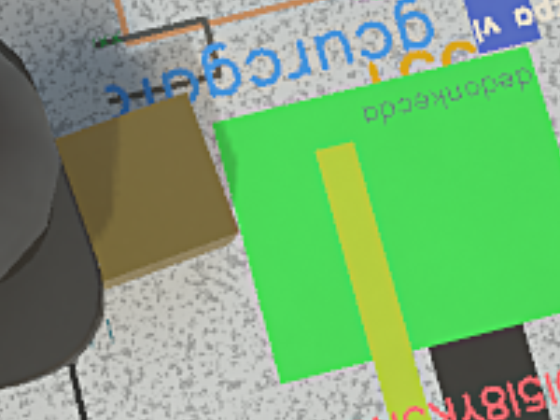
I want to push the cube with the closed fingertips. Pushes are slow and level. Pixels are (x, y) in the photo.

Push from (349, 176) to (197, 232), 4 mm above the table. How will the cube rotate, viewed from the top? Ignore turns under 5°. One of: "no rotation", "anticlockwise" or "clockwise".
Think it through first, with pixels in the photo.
In the photo, it goes mostly left.
The center of mass is at (141, 195). Projected to the push's height, it's at (141, 202).
The push's line passes below the center of mass.
Pushing left, below the center of mass, turns it clockwise.
Answer: clockwise
